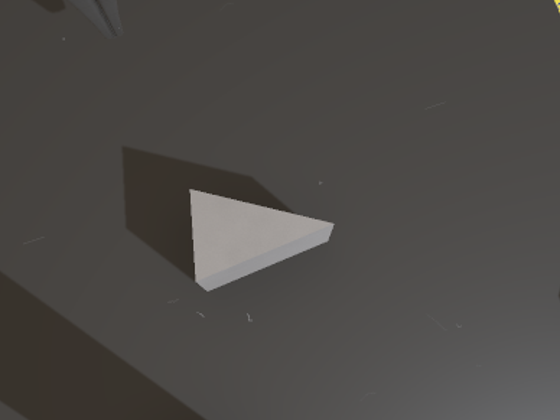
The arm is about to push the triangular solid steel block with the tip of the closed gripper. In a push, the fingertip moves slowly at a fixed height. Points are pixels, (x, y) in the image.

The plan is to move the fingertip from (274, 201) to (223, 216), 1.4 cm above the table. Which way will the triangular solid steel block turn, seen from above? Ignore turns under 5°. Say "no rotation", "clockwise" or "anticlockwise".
anticlockwise

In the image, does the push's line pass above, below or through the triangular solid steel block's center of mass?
Above it

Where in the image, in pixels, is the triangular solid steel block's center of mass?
(243, 239)
